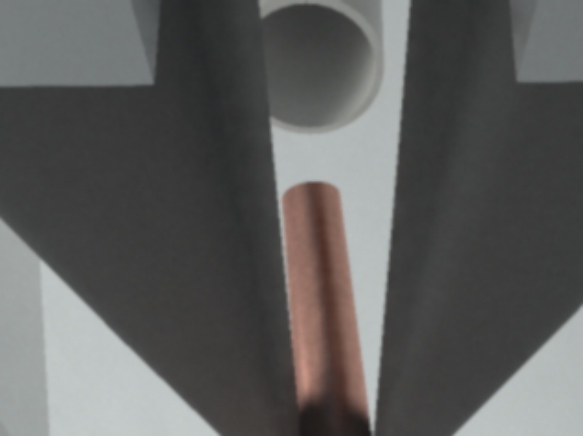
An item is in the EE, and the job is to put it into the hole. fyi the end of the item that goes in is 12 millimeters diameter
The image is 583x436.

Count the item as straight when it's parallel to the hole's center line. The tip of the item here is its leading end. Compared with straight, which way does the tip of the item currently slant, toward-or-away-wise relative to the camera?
Toward the camera

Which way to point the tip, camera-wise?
Away from the camera.

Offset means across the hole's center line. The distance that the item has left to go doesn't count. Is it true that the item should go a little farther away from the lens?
No

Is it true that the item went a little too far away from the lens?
Yes

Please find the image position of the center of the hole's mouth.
(308, 70)

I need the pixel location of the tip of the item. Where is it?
(311, 198)

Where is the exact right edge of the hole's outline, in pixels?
(375, 73)

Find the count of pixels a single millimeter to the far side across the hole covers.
6.2

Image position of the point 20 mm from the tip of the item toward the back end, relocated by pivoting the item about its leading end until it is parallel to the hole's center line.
(310, 303)

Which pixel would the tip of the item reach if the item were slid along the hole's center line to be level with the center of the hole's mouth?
(311, 154)
